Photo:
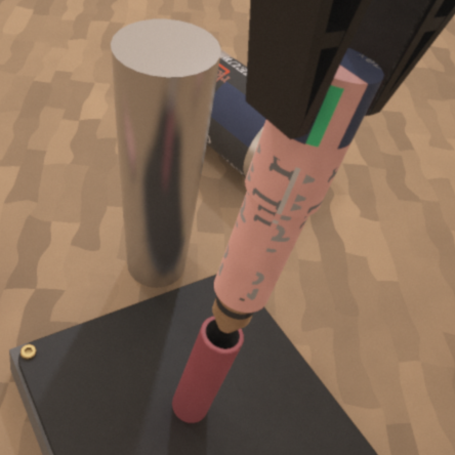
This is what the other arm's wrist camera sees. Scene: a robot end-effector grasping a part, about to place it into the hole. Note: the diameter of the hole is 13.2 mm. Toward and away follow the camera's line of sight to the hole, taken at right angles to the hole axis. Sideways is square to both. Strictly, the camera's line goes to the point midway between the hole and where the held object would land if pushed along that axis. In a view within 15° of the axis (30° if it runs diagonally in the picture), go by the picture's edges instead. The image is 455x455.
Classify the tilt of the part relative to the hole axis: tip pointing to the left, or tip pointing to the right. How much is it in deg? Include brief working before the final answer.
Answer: Tip at (226, 325)
50 mm back along its center line: (273, 211)
If it were straight, that would be at (275, 217)
The difference has a component of 3.8 px to the left
At about 3.9 px/mm, that's 3.8 / 3.9 = 1.0 mm
Its back end leans asin(1.0 / 50) = 1° that way, so its tip points to the right
So: Right, 1 degree
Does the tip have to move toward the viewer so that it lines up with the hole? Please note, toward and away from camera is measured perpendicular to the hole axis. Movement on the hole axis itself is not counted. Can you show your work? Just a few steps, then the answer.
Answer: Tip at (226, 325), hole at (222, 333)
Gap along the axis ≈ 21.7 mm
Pushed straight in, it lands at (210, 360)
Its miss has a component of 29.1 px toward the viewer
Scale that way ≈ 2.32 px/mm
Offset = 29.1 / 2.32 = 12.5 mm
So: No
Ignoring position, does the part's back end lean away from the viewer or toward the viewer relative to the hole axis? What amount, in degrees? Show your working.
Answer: If it were straight, the part would be seen about 37° from end-on
It's seen about 39° from end-on
Its back end leans 39 - 37 = 2° away from the viewer, so its tip points toward the viewer
So: Away, 2 degrees
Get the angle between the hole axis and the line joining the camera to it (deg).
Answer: 36 degrees
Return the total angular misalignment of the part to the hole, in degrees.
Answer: 3 degrees
